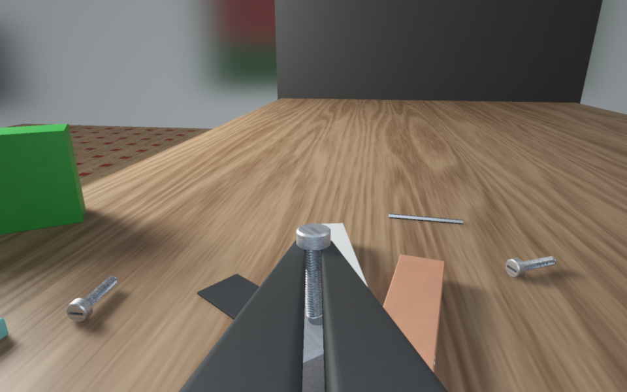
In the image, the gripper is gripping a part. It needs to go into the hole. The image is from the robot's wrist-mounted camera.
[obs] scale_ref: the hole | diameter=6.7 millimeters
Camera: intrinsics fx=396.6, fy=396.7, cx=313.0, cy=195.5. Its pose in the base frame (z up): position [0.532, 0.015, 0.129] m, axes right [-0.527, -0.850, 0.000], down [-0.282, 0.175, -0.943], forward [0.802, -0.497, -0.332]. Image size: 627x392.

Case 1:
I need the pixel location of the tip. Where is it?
[314, 314]
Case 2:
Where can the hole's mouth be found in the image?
[317, 319]
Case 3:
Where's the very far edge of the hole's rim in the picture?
[317, 313]
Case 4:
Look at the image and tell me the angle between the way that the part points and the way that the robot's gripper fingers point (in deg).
92
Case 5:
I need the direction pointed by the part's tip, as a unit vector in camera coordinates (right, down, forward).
[0.01, 0.96, 0.29]
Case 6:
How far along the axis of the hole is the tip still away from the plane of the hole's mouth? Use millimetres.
2.7 mm
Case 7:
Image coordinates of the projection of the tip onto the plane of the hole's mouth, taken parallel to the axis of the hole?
[314, 320]
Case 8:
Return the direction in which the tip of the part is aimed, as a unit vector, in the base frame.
[-0.04, 0.02, -1.00]
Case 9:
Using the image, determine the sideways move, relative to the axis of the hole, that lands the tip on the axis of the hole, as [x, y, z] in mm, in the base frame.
[-0.1, -1.3, 0.0]
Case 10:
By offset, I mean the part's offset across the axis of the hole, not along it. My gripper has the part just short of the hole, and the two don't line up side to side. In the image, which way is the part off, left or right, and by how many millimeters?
Left, 1.1 mm
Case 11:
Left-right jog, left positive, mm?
-1.1 mm
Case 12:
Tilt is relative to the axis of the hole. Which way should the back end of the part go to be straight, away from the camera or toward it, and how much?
Toward the camera, 2 degrees.
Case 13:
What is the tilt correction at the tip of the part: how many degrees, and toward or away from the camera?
2° away from the camera
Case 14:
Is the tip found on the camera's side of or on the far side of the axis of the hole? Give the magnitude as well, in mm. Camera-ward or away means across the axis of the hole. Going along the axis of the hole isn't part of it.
0.6 mm to the camera's side
